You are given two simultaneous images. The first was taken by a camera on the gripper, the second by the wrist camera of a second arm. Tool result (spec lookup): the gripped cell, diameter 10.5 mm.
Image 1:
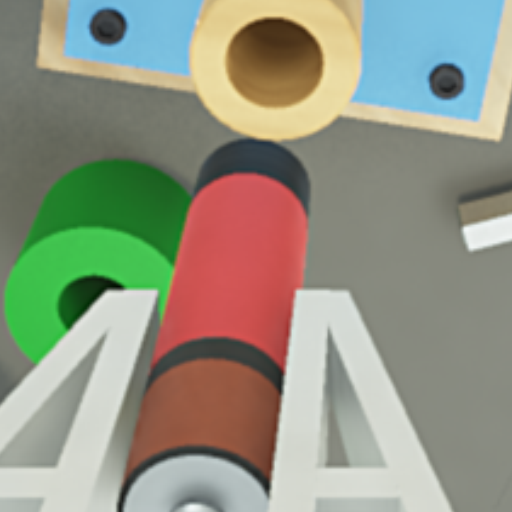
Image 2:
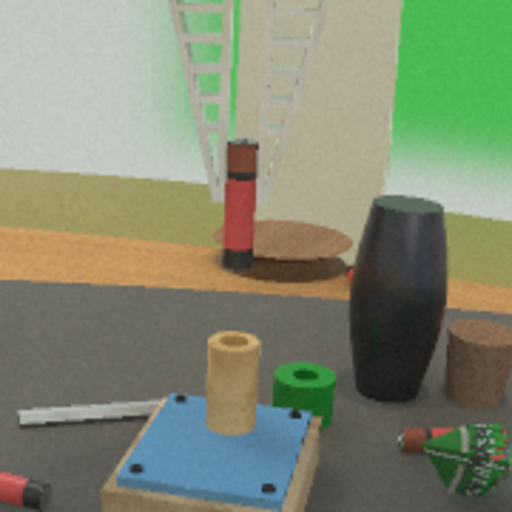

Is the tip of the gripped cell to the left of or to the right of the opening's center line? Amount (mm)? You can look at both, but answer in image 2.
0.0 mm
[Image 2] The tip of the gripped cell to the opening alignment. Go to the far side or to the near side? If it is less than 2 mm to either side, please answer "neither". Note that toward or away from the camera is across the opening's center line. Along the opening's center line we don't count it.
neither
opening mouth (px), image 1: (274, 63)
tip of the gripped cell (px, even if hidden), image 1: (253, 188)
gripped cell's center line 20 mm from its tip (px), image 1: (233, 309)
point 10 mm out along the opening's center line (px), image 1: (267, 102)
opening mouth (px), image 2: (234, 340)
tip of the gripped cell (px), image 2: (237, 265)
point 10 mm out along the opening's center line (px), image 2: (235, 314)
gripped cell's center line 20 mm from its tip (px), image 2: (239, 210)
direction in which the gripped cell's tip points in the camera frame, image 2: [-0.04, 0.89, 0.46]
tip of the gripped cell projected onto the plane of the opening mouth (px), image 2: (234, 340)
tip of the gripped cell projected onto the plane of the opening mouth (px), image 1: (274, 64)
